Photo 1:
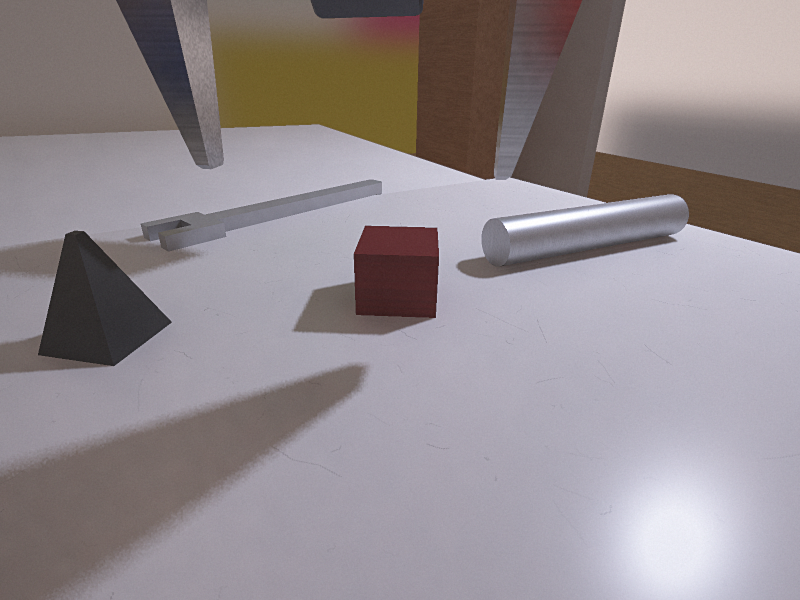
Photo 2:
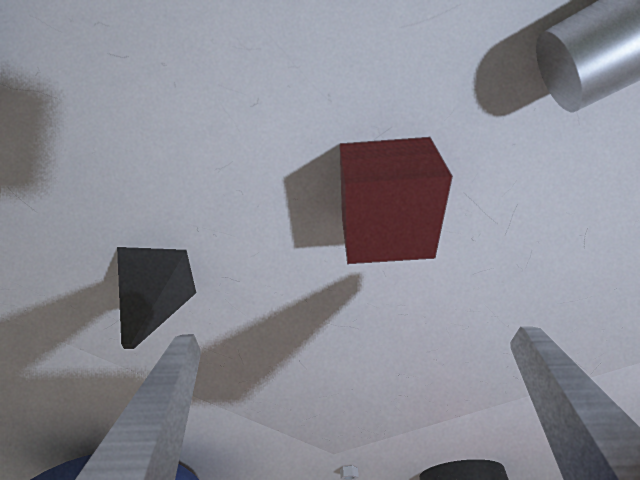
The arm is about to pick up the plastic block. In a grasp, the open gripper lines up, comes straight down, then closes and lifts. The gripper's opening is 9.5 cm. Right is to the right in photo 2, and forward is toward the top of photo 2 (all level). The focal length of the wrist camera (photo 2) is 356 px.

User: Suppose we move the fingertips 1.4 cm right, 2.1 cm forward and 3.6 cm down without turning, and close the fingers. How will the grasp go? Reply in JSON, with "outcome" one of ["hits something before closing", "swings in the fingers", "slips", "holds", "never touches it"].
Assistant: {"outcome": "holds"}
